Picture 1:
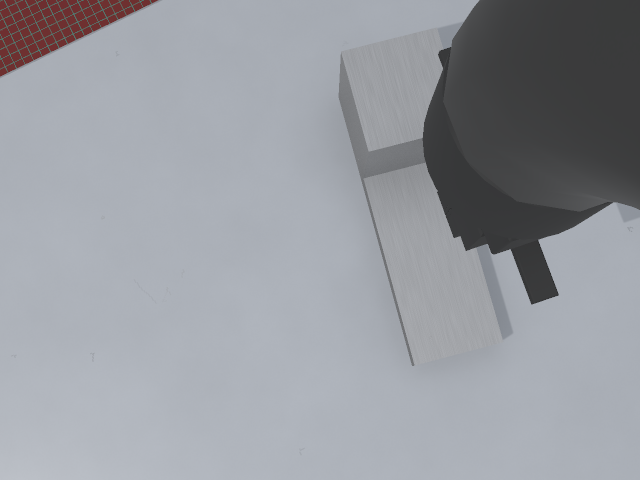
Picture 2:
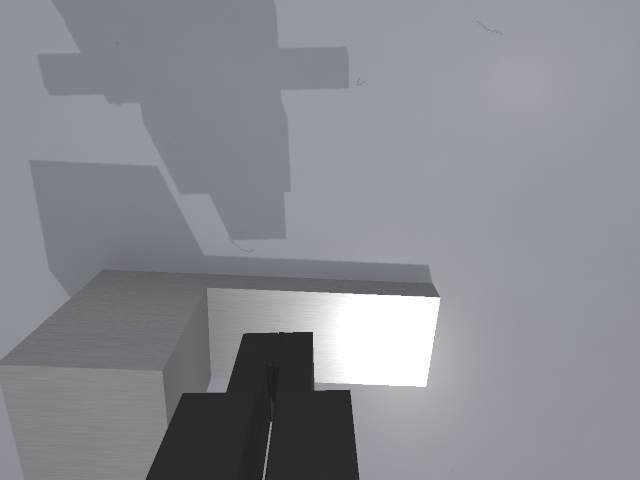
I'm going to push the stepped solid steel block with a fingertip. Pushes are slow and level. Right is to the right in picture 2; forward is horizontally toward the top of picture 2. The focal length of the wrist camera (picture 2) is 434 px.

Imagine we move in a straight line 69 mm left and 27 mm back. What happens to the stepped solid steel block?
It slides along with almost no turn.

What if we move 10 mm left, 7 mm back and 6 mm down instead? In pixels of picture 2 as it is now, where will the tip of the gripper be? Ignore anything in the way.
(257, 364)

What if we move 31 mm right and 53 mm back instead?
(359, 466)
